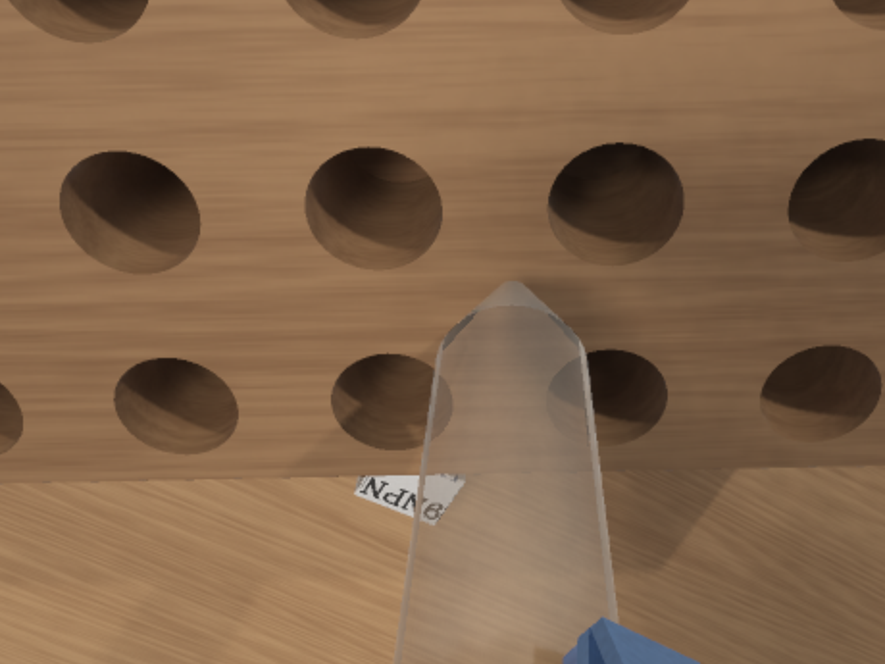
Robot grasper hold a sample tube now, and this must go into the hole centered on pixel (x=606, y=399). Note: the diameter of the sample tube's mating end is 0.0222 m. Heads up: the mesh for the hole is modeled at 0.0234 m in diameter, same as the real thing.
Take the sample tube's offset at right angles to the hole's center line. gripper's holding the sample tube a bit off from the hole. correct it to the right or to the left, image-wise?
to the right
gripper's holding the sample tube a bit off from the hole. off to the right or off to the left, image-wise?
to the left
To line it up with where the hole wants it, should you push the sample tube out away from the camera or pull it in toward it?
Push out
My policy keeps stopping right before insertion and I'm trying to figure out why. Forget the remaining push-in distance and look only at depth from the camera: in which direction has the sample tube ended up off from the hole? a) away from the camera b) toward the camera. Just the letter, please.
b
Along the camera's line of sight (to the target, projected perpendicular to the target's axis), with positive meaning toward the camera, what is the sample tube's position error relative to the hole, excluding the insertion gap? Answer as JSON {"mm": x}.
{"mm": 31.3}
